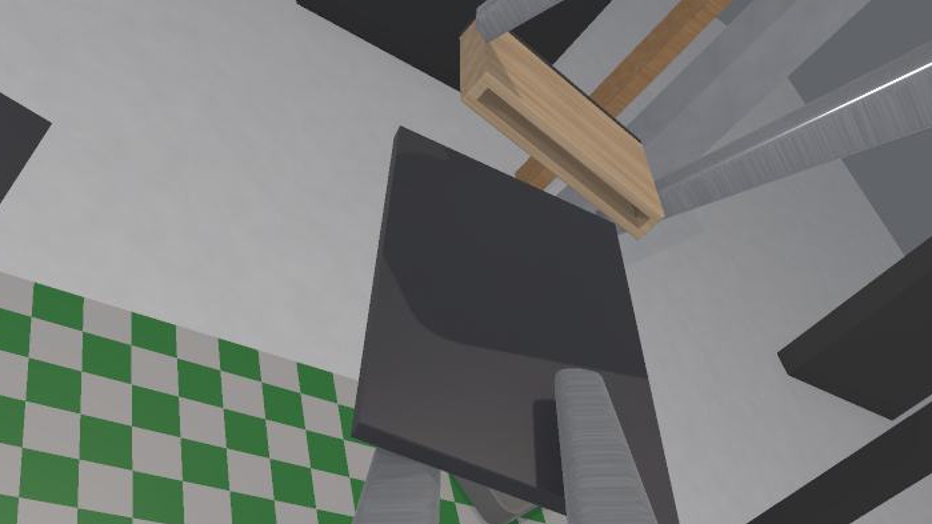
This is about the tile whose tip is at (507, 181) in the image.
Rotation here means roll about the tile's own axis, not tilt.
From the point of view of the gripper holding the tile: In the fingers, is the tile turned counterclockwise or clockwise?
clockwise

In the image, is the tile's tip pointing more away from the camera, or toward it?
away
